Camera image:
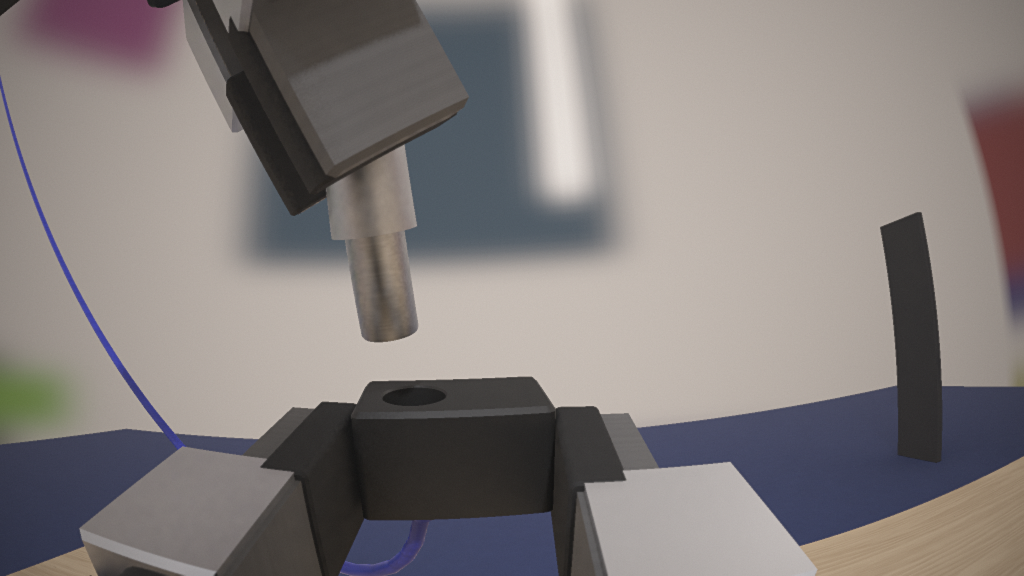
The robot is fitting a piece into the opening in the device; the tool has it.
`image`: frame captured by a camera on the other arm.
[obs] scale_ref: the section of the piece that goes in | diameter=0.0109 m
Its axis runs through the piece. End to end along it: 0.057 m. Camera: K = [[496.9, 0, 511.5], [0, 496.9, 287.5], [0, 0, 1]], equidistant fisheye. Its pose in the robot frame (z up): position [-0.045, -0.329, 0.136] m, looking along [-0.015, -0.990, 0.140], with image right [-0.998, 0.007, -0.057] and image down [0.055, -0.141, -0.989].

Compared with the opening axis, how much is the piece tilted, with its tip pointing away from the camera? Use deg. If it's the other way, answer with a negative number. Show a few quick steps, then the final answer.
If it were straight, the piece would be seen about 79° from end-on
It's seen about 73° from end-on
Its rear end leans 79 - 73 = 6° toward the camera, so its tip points away from the camera
So: 6
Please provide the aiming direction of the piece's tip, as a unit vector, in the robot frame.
[-0.05, -0.38, -0.93]
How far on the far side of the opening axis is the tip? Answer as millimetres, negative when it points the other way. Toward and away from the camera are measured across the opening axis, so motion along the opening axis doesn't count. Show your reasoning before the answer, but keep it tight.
Tip at [390, 332], opening at [414, 395]
Gap along the axis ≈ 12.8 mm
Pushed straight in, it lands at [394, 398]
Its miss has a component of 2.3 px toward the camera
Scale that way ≈ 1.59 px/mm
Offset = 2.3 / 1.59 = 1.4 mm
So: -1.4
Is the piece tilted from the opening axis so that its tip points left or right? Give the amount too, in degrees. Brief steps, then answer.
Tip at [390, 332]
20 mm back along its center line: [373, 225]
If it were straight, that would be at [387, 224]
The difference has a component of 13.6 px left
At about 5.5 px/mm, that's 13.6 / 5.5 = 2.5 mm
Its rear end leans asin(2.5 / 20) = 7° that way, so its tip points right
So: Right, 7°
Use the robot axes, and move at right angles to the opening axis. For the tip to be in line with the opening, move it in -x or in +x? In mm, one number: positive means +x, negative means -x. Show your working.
Move right ≈ 3.9 mm, along [-0.98, -0.21, 0.01]
Move away from the camera ≈ 1.5 mm, along [0.21, -0.95, 0.24]
x: 3.9 × -0.98 + 1.5 × 0.21 = -3.5 mm
So: -3.5
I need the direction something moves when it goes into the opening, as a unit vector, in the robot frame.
[0.05, -0.24, -0.97]
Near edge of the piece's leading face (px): [390, 341]
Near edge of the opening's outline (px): [415, 405]
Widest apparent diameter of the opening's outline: 63 px
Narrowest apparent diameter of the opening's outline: 19 px
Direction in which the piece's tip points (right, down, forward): [0.10, 0.96, 0.24]
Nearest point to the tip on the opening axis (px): [410, 330]
